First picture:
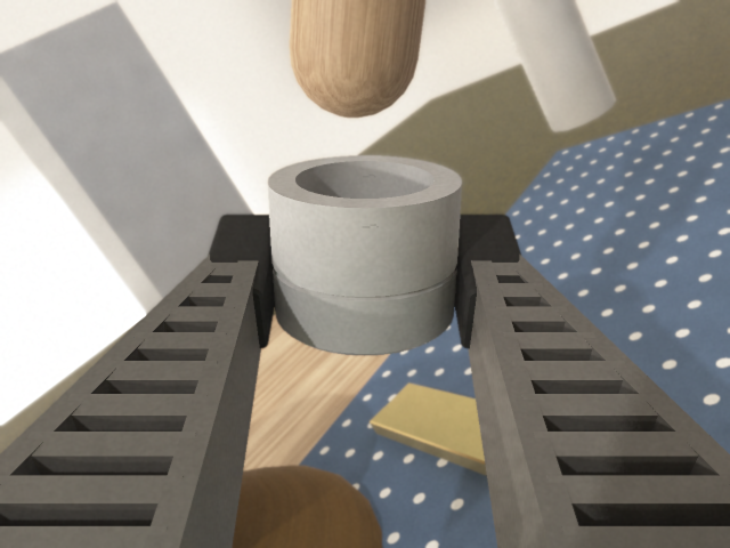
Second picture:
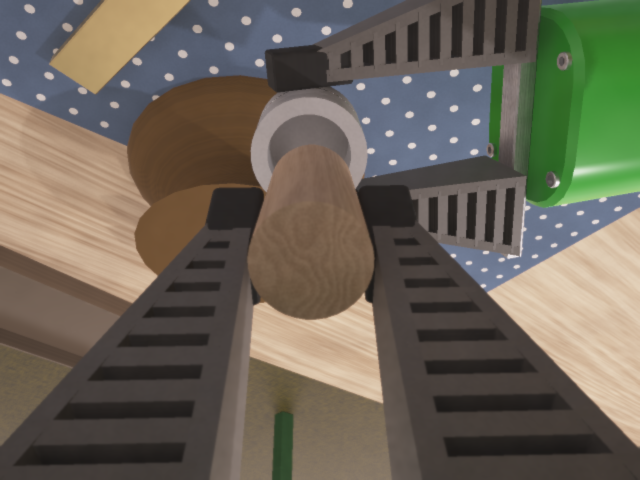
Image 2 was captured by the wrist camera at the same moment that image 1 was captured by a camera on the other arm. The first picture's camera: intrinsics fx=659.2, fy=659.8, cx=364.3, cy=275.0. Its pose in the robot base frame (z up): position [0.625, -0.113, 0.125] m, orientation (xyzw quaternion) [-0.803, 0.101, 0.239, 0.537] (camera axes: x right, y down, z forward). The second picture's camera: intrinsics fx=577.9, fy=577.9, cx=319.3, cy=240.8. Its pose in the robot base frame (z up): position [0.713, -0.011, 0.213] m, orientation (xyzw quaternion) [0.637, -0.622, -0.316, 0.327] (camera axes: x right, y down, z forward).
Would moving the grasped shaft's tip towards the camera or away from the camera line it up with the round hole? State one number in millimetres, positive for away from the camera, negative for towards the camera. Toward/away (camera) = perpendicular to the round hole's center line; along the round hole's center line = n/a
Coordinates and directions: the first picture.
0.4
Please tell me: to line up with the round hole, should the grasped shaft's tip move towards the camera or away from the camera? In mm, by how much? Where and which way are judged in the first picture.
0.4 mm away
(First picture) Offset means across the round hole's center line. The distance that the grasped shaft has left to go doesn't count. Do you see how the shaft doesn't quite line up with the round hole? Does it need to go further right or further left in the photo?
It needs to go further right.
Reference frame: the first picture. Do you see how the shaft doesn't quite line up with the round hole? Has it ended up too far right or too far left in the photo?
It's ended up too far left.
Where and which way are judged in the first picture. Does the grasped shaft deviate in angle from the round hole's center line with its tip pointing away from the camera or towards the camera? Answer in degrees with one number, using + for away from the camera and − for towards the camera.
0
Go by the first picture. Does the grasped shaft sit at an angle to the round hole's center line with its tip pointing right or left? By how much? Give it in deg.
6 degrees left
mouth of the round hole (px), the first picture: (364, 178)
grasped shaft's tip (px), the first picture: (348, 115)
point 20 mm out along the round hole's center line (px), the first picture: (364, 45)
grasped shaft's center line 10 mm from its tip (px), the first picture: (354, 46)
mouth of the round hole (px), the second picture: (309, 156)
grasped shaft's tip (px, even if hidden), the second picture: (311, 177)
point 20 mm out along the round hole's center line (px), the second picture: (309, 180)
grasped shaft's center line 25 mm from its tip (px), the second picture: (311, 202)
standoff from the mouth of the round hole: 9.9 mm
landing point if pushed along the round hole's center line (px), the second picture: (311, 165)
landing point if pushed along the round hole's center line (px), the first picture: (348, 178)
